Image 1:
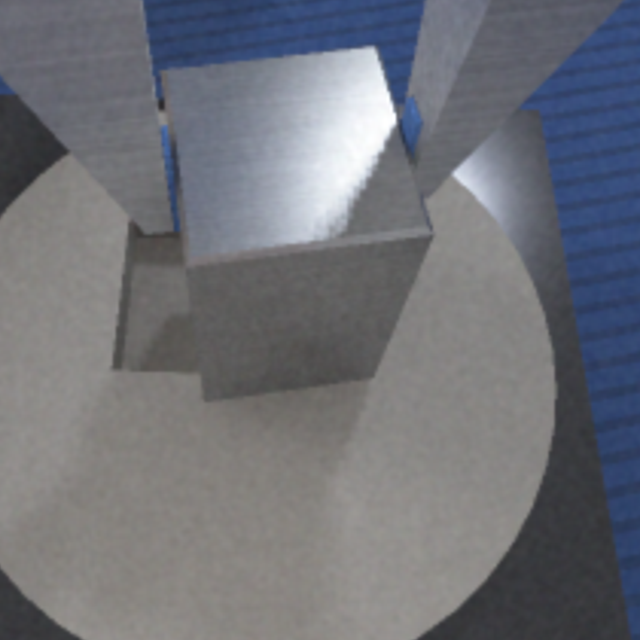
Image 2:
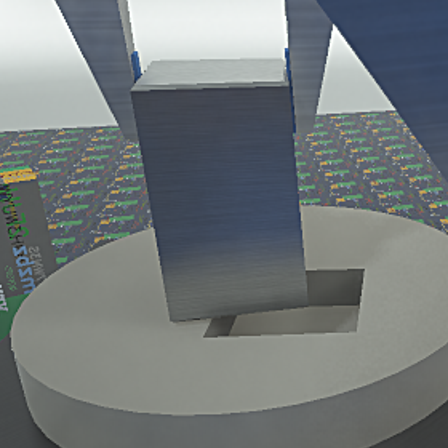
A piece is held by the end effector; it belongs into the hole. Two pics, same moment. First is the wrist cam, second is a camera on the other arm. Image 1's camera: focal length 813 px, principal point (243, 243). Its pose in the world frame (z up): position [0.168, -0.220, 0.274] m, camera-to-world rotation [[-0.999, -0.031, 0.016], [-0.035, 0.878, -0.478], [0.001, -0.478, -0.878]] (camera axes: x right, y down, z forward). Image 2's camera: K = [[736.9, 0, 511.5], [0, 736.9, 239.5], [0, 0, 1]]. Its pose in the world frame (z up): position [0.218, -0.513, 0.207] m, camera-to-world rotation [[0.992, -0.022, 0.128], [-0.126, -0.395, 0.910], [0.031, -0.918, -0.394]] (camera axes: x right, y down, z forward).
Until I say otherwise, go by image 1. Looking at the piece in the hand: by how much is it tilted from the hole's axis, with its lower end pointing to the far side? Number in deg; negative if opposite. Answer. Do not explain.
0

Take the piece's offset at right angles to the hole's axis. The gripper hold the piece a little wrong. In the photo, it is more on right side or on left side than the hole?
Right side

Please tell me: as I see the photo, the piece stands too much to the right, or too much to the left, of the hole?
Too much to the right
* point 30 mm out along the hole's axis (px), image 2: (282, 209)

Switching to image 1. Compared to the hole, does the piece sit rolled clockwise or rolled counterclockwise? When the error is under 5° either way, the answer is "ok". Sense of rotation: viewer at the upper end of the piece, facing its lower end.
counterclockwise

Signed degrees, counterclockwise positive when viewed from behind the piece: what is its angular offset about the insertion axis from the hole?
+10
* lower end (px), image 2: (242, 287)
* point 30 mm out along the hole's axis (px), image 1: (204, 227)
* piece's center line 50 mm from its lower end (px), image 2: (223, 133)
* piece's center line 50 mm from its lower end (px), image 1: (284, 202)
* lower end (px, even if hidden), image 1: (275, 313)
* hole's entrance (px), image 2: (291, 299)
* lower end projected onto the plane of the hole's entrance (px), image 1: (274, 316)
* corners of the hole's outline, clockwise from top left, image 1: (130, 210), (298, 215), (297, 376), (111, 370)

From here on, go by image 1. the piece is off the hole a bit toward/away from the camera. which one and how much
toward, 7 mm

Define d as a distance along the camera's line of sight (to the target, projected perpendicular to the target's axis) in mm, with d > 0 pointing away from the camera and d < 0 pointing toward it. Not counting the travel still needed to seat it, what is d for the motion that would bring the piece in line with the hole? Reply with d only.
7
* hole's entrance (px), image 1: (209, 289)
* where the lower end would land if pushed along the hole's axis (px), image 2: (243, 291)
